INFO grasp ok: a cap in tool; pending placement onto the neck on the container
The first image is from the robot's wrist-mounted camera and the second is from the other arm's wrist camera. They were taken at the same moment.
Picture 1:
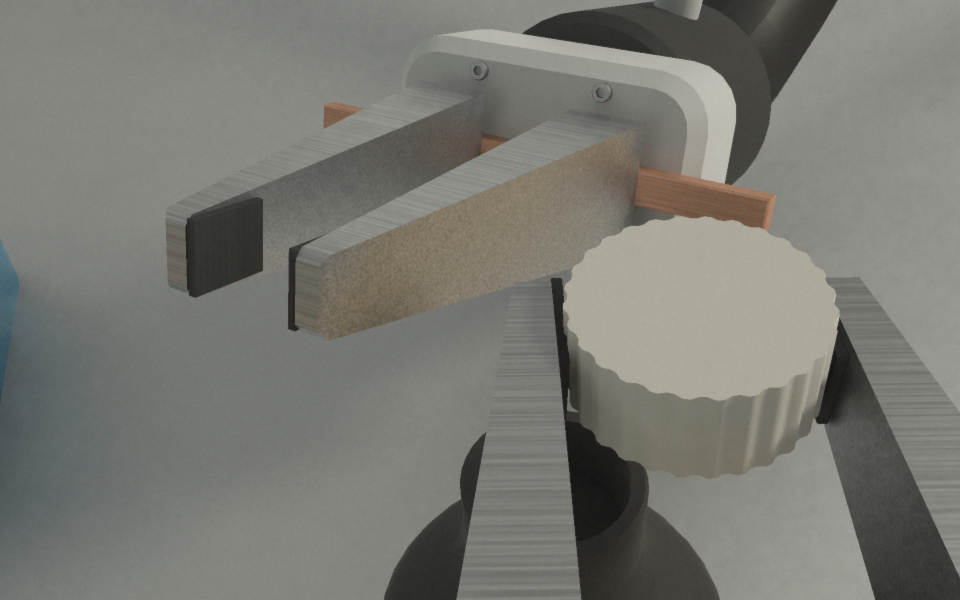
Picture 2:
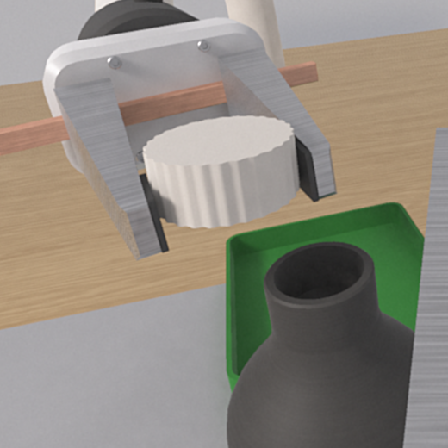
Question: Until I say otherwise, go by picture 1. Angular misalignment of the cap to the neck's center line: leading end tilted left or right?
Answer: right
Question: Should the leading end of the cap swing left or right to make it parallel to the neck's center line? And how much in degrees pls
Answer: left, 2 degrees
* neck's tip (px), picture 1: (553, 478)
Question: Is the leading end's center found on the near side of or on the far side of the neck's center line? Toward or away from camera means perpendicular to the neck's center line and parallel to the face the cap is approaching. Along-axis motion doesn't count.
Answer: near side
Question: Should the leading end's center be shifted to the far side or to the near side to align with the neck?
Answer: far side
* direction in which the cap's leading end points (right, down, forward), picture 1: [0.08, 0.74, 0.67]
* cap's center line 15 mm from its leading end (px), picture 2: (221, 140)
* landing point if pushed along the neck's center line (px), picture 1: (672, 498)
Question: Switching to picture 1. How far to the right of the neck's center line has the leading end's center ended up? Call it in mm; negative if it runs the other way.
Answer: 20.3
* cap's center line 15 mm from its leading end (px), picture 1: (697, 303)
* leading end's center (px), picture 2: (229, 193)
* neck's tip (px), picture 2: (319, 270)
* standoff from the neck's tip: 29.7 mm
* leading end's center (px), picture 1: (691, 377)
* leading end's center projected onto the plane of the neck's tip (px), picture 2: (248, 286)
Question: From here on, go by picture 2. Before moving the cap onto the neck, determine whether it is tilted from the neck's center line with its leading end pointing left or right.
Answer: left
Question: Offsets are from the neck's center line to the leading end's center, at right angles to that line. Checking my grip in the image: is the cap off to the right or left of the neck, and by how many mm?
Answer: Left, 20.4 mm
